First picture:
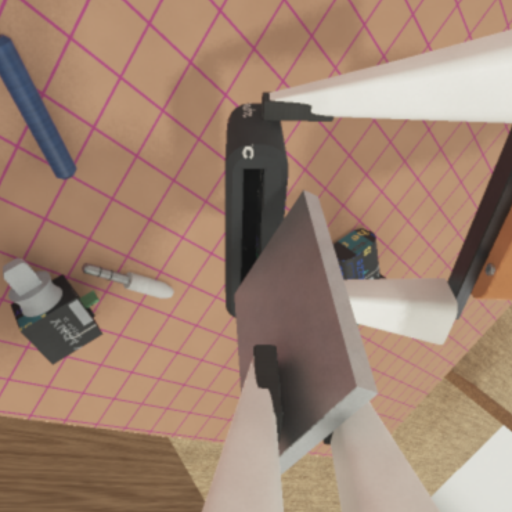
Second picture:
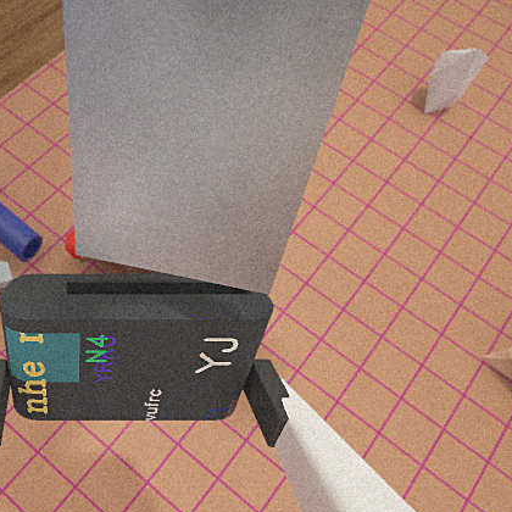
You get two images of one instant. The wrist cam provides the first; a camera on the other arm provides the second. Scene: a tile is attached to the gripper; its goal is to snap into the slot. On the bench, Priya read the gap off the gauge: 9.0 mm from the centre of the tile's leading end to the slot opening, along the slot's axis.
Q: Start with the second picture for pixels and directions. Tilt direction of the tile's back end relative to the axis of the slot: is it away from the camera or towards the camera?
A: towards
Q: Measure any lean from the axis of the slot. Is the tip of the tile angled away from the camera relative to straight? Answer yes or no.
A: yes
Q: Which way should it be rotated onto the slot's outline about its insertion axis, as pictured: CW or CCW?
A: CCW
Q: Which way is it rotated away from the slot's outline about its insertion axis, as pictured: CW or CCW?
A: CW
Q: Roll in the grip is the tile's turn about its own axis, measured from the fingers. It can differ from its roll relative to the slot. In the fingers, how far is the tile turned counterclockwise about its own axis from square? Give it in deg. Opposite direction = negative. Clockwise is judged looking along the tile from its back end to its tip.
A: -26
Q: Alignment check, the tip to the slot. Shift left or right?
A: left
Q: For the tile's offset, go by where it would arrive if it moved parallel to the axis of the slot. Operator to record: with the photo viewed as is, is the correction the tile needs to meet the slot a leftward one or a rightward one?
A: Leftward
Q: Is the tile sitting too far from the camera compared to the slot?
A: No
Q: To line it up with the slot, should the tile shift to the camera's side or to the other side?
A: the other side
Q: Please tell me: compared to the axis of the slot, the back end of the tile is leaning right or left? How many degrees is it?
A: left, 2°
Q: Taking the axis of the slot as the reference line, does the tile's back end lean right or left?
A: left
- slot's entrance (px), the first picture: (251, 235)
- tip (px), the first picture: (272, 249)
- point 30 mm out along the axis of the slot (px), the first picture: (253, 290)
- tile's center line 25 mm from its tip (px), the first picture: (280, 301)
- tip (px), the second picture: (168, 267)
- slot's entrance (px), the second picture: (156, 286)
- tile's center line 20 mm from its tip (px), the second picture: (179, 177)
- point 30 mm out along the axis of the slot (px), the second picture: (176, 160)
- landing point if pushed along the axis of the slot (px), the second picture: (162, 301)
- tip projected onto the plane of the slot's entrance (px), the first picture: (271, 235)
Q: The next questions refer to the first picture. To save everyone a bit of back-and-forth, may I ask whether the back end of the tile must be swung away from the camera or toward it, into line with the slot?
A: Toward
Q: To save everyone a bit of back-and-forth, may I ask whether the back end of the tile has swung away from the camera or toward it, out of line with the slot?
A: Away
